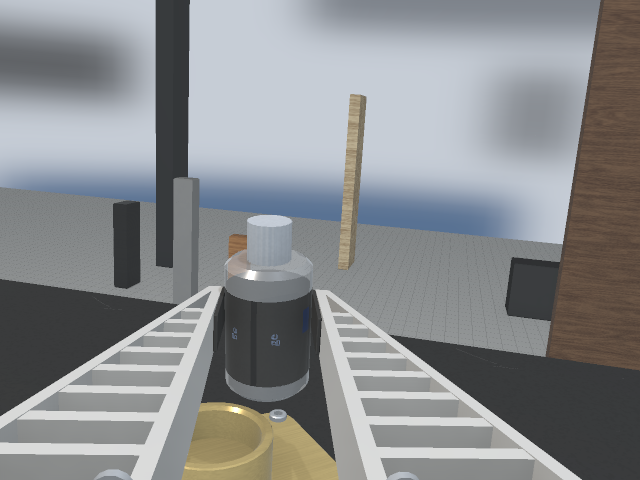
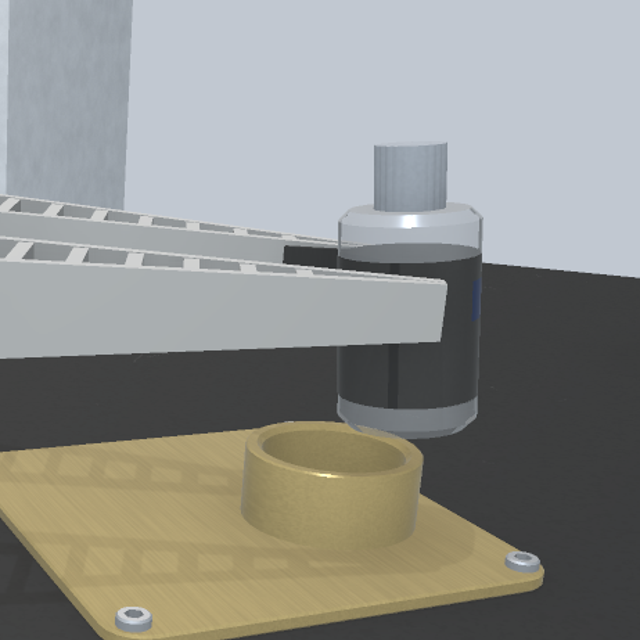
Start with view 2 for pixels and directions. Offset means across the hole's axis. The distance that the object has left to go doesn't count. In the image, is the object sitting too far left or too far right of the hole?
Right
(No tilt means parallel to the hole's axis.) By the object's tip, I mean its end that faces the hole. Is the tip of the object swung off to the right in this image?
Yes.
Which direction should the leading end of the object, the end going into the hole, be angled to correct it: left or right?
left
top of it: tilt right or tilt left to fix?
right
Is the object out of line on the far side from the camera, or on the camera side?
On the camera side, 14 mm.
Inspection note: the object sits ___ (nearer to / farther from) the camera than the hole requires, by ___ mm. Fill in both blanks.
Nearer to, 14 mm
